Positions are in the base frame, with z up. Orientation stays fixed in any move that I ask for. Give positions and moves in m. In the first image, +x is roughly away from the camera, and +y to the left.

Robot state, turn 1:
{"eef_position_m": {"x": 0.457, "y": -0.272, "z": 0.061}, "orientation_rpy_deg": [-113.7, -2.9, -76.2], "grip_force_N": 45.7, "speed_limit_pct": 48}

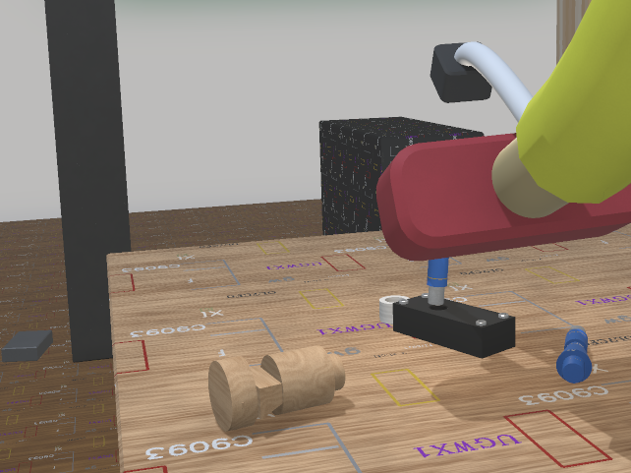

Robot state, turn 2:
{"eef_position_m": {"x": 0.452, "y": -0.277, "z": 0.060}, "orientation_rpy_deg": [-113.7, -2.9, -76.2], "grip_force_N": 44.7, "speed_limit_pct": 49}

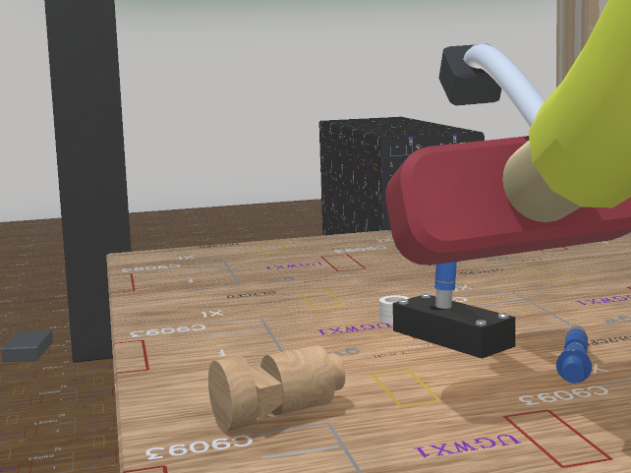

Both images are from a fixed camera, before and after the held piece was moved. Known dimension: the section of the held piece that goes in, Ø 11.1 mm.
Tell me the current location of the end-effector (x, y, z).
{"x": 0.452, "y": -0.277, "z": 0.060}
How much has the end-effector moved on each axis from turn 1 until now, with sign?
{"x": -0.005, "y": -0.005, "z": -0.001}
